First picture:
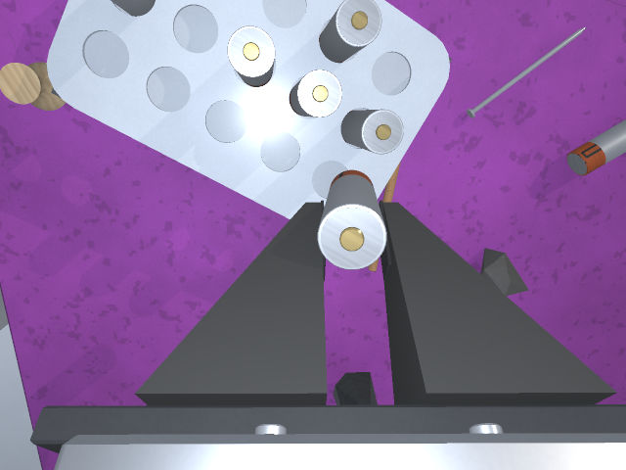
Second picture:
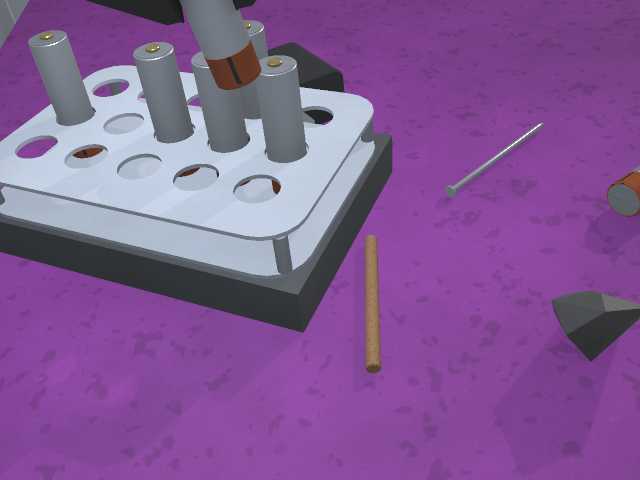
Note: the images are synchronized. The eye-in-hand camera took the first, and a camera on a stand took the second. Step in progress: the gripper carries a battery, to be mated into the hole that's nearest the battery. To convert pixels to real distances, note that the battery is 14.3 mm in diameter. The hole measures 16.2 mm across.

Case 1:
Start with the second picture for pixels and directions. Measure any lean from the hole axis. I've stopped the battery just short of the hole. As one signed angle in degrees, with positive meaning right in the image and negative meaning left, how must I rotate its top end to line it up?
11°
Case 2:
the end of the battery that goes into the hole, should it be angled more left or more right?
left
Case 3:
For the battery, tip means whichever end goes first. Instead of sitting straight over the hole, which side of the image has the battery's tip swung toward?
Right
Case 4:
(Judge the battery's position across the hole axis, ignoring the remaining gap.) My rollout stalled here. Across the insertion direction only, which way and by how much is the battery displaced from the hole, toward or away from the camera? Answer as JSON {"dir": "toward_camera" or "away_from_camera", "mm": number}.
{"dir": "away_from_camera", "mm": 2}
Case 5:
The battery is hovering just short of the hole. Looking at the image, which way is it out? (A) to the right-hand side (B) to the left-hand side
A
